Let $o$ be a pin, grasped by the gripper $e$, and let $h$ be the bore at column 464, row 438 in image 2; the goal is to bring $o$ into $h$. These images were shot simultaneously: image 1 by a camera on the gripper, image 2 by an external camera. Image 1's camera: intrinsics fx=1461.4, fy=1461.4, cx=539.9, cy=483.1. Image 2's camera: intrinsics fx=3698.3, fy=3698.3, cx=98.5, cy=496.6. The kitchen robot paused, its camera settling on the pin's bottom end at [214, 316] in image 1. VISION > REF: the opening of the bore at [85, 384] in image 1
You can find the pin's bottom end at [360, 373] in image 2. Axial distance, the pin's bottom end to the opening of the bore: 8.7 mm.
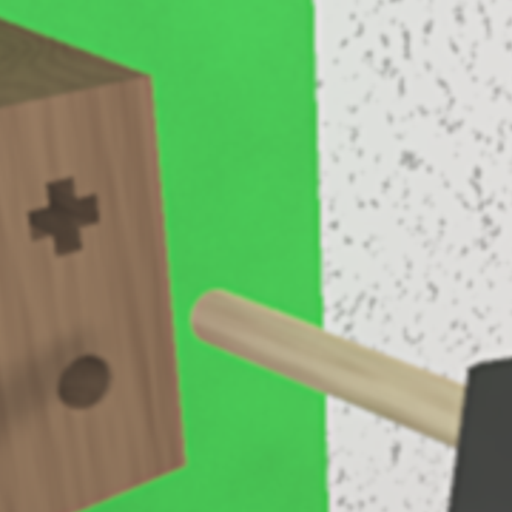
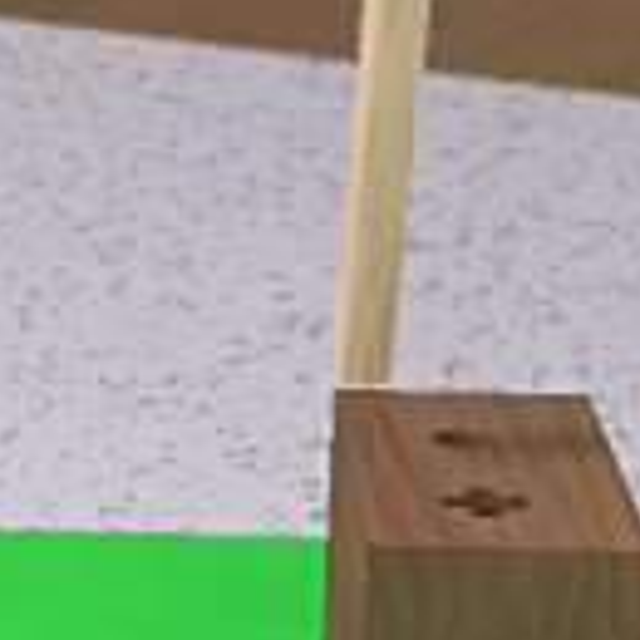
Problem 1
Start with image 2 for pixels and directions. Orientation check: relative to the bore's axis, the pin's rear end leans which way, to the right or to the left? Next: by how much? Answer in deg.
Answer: right, 2°
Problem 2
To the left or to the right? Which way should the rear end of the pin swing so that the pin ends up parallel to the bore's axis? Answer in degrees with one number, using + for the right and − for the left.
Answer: -2
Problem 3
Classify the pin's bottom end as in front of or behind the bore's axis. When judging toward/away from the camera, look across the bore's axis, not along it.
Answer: in front
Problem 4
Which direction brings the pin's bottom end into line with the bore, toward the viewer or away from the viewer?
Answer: away
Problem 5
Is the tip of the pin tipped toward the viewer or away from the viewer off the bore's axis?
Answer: away
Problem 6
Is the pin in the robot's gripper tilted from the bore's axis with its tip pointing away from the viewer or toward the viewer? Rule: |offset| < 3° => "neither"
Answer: away
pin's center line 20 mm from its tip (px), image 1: [331, 364]
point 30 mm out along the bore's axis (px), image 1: [260, 489]
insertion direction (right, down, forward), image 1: [-0.74, -0.38, 0.55]
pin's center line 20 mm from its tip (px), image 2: [379, 177]
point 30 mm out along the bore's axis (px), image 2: [483, 141]
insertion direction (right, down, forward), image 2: [-0.03, 0.94, 0.33]
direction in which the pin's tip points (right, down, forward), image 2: [-0.06, 0.91, 0.42]
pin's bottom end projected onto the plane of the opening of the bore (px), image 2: [356, 460]
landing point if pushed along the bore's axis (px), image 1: [165, 291]
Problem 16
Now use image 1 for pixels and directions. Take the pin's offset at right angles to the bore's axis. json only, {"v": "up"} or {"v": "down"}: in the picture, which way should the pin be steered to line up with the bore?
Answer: {"v": "down"}
